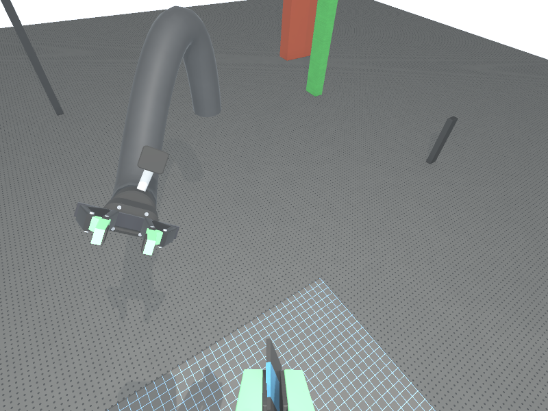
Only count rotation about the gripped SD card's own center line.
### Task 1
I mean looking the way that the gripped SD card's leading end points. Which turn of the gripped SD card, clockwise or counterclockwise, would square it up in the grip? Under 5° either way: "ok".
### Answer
Clockwise
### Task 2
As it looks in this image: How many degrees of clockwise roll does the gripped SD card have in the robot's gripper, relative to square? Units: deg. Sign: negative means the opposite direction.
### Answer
-16.2
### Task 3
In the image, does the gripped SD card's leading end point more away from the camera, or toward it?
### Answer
Away
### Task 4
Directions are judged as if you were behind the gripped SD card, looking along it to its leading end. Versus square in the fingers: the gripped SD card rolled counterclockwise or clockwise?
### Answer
Counterclockwise
